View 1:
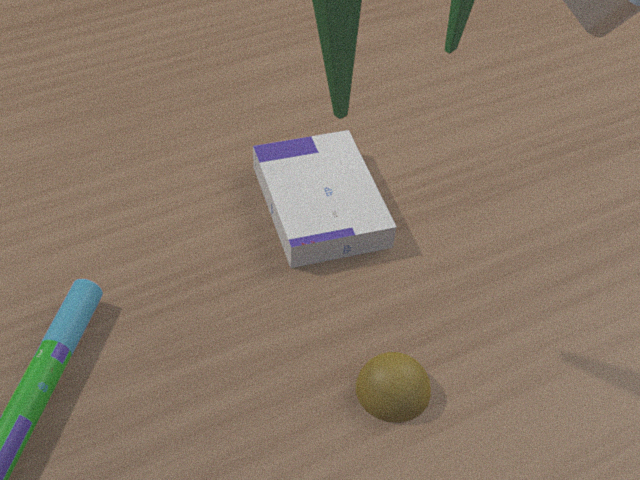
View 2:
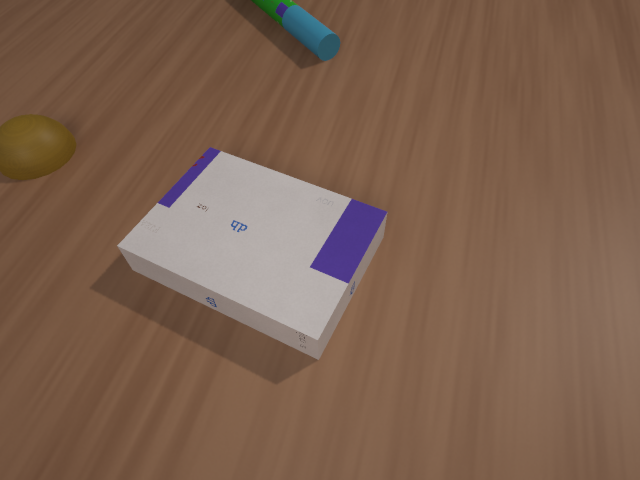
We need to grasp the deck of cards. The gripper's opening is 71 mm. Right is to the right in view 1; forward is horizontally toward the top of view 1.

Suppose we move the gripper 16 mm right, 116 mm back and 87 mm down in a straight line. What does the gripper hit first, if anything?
Nothing
